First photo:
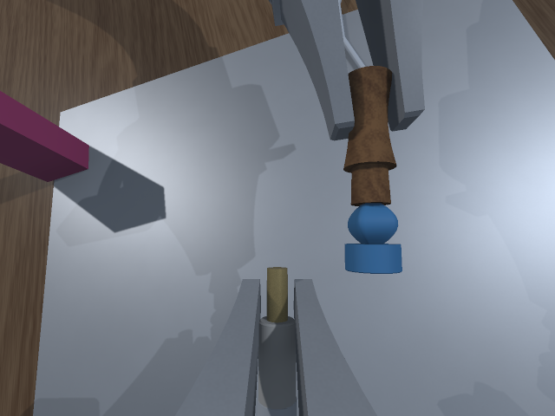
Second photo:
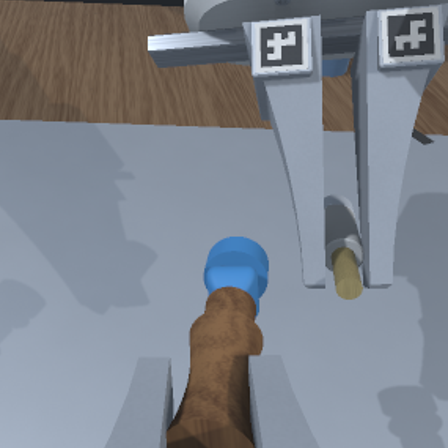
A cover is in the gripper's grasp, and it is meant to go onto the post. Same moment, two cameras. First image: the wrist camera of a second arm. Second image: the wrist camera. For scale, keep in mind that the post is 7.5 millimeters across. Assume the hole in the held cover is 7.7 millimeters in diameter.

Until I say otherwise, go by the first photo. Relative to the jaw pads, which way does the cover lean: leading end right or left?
left
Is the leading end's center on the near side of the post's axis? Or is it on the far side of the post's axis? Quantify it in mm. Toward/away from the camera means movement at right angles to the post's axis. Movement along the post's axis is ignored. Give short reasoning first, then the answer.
The first photo: leading end at (372, 270), post at (277, 268)
The second photo: leading end at (237, 262), post at (349, 289)
Let g be the gap along the axis, d the offset away from the first photo's camera, and s the offset to the right in the first photo
s ≈ 32.6 mm
In the first photo it looks -0.8 mm out along the axis: 0.99 g + 0.1 d - 0.02 s = -0.8
In the second photo it looks -12.1 mm out along the axis: 0.56 g + 0.78 d - 0.27 s = -12.1
Solving: g = 0.3 mm, d = -4.4 mm
Final answer: near side, 4.4 mm
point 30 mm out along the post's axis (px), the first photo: (277, 186)
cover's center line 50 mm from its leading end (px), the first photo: (367, 124)
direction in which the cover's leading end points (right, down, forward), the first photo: [0.00, 0.99, -0.10]
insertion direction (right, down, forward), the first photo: [0.00, 0.99, -0.10]
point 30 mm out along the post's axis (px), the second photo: (363, 360)
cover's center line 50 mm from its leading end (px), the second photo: (218, 388)
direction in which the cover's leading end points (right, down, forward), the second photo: [0.15, -0.46, 0.88]
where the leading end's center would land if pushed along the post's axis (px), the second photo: (237, 262)
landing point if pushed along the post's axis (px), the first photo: (372, 271)
